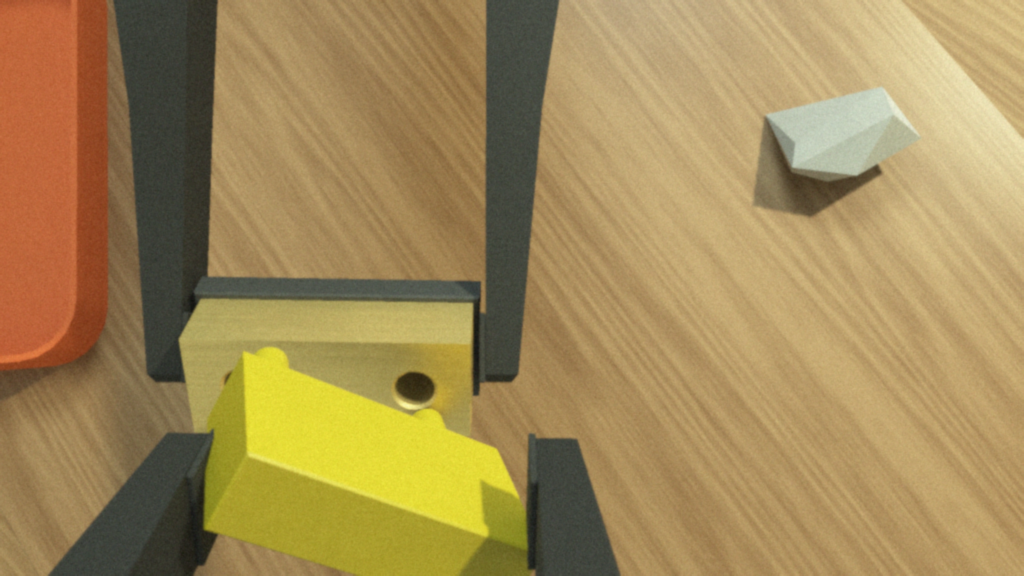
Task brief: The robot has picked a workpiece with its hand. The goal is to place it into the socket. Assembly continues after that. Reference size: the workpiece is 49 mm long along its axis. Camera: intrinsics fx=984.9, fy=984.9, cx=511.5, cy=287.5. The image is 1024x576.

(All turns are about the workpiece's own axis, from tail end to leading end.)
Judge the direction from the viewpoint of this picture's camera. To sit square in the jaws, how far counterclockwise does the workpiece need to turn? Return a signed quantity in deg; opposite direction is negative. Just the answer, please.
30.2

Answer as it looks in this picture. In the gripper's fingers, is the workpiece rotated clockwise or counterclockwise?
Clockwise

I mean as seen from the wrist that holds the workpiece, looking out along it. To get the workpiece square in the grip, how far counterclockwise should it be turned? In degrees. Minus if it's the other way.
30.2
